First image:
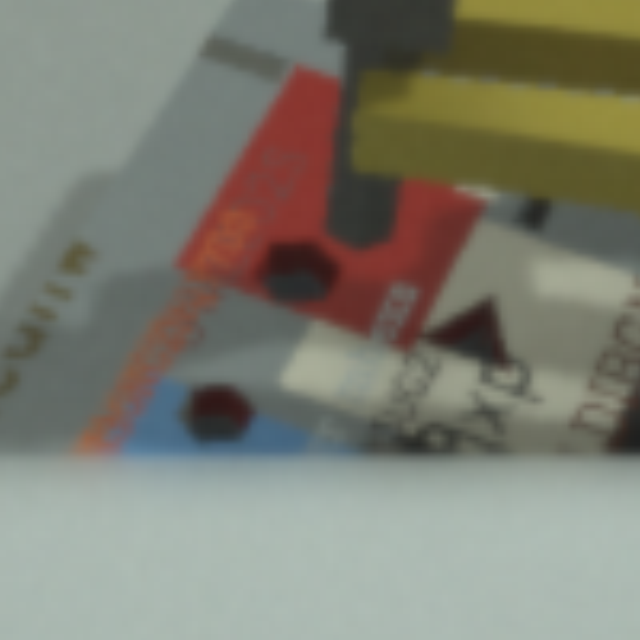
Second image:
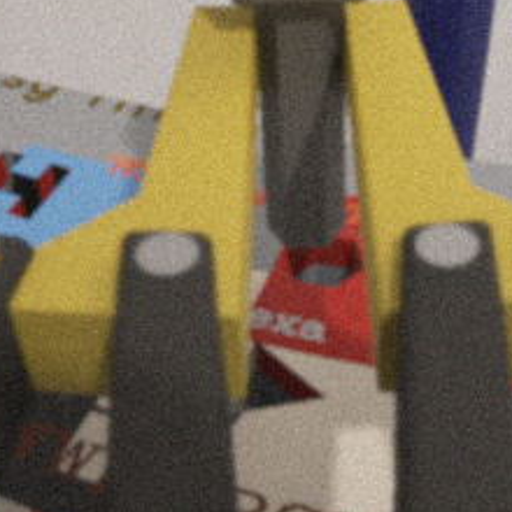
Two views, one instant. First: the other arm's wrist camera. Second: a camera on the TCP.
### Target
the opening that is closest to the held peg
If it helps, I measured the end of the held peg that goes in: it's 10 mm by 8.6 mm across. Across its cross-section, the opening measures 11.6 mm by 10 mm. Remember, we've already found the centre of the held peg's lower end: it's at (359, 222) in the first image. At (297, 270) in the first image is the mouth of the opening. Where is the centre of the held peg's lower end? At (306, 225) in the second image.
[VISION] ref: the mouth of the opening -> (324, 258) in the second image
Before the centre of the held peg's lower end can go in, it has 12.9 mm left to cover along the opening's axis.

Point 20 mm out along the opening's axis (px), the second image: (322, 149)
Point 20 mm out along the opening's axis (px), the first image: (309, 164)
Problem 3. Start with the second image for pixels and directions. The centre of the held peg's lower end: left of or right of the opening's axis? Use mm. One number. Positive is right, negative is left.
-2.3
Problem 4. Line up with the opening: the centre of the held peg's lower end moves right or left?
Right
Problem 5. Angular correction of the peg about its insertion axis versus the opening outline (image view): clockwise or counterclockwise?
clockwise
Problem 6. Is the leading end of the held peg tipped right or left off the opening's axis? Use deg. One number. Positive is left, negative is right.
0
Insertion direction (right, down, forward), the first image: [-0.03, 0.57, 0.82]
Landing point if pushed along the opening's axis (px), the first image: (350, 289)
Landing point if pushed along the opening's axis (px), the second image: (308, 293)
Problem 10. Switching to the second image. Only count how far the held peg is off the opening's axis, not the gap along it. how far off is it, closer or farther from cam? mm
closer, 7.0 mm
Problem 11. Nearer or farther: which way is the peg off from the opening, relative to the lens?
Nearer
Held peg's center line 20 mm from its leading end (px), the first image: (374, 109)
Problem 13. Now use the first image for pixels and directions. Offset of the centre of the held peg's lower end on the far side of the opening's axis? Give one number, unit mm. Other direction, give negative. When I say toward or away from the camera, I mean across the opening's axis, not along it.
-2.1
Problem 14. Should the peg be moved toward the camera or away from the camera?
away from the camera
